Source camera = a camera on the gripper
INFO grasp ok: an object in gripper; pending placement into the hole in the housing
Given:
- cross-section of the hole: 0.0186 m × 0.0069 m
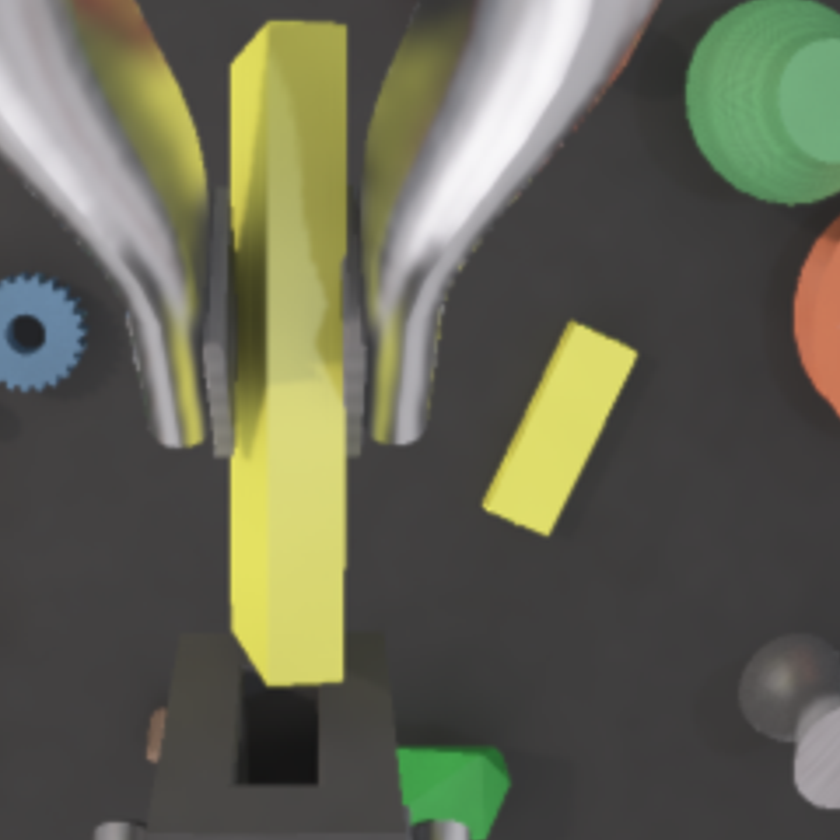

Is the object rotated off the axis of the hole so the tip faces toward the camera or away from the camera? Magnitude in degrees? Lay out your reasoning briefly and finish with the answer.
If it were straight, the object would be seen about 60° from end-on
It's seen about 74° from end-on
Its back end leans 74 - 60 = 14° away from the camera, so its tip points toward the camera
=> 14 deg toward

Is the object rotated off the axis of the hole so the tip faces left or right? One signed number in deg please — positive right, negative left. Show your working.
Tip at [283, 655]
50 mm back along its center line: [284, 83]
If it were straight, that would be at [271, 73]
The difference has a component of 14.3 px right
At about 12.5 px/mm, that's 14.3 / 12.5 = 1.1 mm
Its back end leans asin(1.1 / 50) = 1° that way, so its tip points left
=> -1

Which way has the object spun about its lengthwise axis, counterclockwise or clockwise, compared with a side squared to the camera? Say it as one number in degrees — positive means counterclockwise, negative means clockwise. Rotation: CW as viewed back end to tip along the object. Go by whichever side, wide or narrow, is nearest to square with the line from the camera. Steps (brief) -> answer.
Across its tip, its midline runs from [248, 656] to [317, 653]
Square to the camera, that would run from [247, 654] to [318, 655]
So it's rolled about 12° counterclockwise
=> 12

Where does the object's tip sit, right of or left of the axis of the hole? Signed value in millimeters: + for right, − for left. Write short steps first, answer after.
Tip at [283, 655], hole at [279, 721]
Gap along the axis ≈ 4.2 mm
Pushed straight in, it lands at [283, 694]
Its miss has a component of 5.4 px right
Scale that way ≈ 11.21 px/mm
Offset = 5.4 / 11.21 = 0.5 mm
=> 0.5

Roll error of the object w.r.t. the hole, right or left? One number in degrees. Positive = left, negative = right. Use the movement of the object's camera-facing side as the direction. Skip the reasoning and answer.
-12

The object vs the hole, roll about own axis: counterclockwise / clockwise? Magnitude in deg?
12 deg counterclockwise

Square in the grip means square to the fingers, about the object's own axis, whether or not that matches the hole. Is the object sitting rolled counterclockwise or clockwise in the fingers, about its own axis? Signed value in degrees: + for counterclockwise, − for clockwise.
13

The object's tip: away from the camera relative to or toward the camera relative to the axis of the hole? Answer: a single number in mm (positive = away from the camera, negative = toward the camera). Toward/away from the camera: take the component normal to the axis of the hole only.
4.4

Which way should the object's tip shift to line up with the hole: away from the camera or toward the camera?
toward

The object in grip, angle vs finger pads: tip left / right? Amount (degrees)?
1 deg left

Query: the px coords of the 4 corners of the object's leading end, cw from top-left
[232, 631], [296, 627], [342, 682], [267, 687]

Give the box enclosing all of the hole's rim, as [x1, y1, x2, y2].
[234, 666, 319, 783]

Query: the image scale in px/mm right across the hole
11.4

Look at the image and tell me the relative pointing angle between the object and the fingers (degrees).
50

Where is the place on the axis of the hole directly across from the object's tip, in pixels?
[278, 680]
